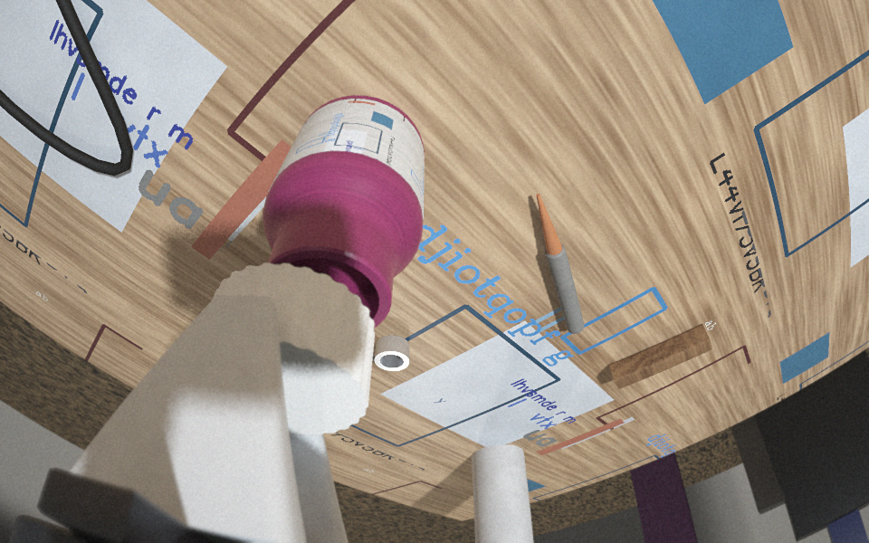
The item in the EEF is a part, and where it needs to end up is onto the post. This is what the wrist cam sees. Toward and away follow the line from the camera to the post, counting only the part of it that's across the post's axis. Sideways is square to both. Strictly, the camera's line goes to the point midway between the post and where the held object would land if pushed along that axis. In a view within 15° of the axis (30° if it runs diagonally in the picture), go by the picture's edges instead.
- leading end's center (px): (292, 324)
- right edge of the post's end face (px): (386, 313)
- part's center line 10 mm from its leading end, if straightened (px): (284, 355)
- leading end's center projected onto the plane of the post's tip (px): (301, 289)
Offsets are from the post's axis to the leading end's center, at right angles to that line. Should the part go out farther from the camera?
Yes
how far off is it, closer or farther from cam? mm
closer, 1 mm
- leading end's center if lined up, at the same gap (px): (317, 333)
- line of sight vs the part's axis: 53°
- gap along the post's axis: 13 mm
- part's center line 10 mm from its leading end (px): (284, 355)
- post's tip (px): (325, 298)
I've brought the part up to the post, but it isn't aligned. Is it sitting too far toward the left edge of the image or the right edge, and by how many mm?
The left edge, 7 mm
